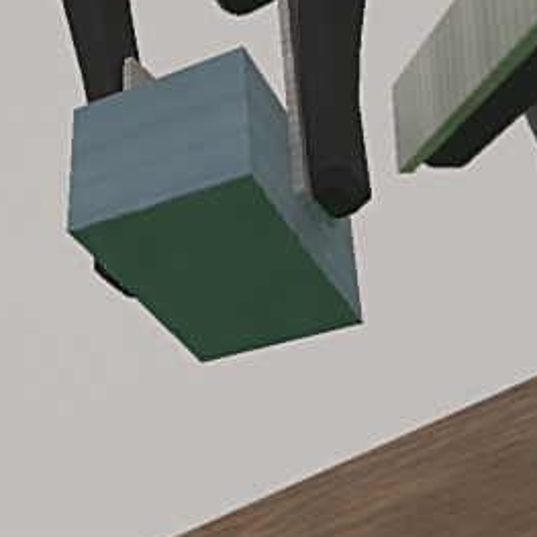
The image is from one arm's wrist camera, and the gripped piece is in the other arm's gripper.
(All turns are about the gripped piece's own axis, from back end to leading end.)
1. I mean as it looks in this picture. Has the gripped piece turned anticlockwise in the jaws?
no

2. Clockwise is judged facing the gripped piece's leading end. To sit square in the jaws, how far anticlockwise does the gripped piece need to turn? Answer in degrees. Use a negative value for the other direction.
8
